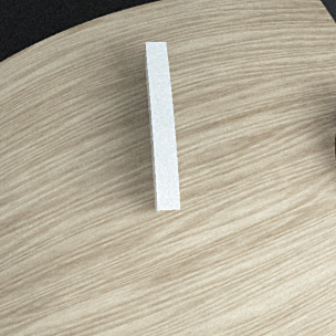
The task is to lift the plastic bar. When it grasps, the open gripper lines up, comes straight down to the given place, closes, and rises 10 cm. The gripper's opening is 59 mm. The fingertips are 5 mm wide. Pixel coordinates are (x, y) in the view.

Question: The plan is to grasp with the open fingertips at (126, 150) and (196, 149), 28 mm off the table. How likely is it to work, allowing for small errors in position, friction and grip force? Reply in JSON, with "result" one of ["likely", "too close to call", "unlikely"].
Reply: {"result": "too close to call"}
